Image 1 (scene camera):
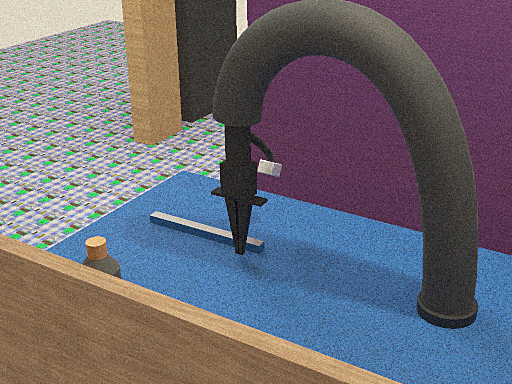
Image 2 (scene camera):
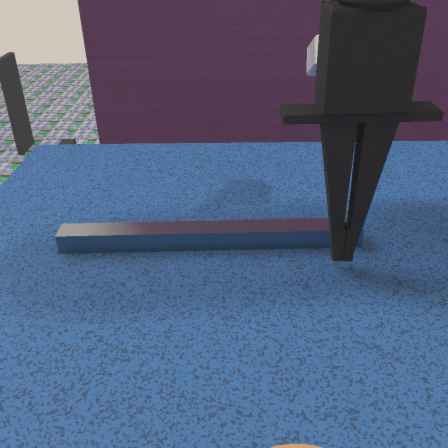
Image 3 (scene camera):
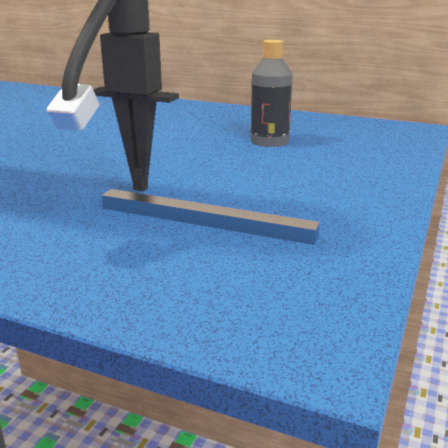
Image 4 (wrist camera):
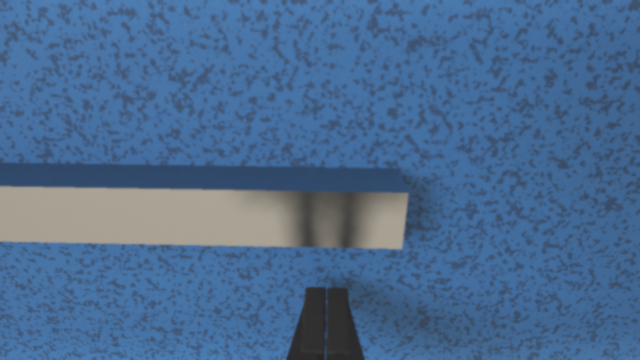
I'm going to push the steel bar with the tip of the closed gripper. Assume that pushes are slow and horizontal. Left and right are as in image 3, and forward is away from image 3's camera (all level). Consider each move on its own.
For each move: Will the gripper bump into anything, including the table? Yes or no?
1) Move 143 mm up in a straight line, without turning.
No
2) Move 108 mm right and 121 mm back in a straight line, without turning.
Yes
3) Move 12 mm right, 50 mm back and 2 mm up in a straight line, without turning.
Yes
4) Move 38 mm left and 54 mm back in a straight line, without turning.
Yes
